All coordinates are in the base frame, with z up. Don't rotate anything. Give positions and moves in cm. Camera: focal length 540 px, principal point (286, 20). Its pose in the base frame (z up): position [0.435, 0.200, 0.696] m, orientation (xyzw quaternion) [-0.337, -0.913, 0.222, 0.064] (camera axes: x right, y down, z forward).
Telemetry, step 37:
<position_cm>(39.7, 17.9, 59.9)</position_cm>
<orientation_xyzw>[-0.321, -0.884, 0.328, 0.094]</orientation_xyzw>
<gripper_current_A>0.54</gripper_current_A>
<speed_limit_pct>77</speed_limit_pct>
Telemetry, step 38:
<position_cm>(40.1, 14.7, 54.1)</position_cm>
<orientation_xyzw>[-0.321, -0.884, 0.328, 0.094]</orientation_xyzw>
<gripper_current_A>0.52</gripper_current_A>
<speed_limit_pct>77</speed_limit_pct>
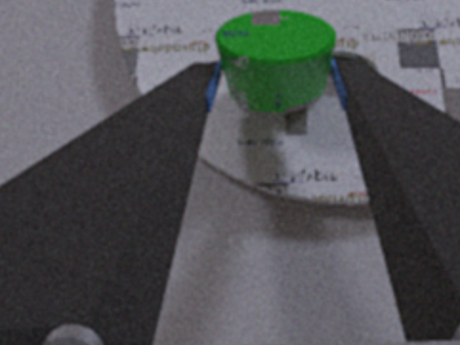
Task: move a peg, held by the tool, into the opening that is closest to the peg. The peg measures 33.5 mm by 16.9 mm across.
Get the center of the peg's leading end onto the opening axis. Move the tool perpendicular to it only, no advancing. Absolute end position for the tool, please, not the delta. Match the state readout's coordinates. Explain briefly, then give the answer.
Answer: Now at (40.1, 14.7, 54.1)
Move by (-1.9, 0.7, 0.0)
x: 40.1 - 1.9 = 38.2
y: 14.7 + 0.7 = 15.4
z: 54.1 + 0.0 = 54.1
Answer: (38.2, 15.4, 54.1)
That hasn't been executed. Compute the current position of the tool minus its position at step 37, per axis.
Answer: (0.4, -3.2, -5.8)
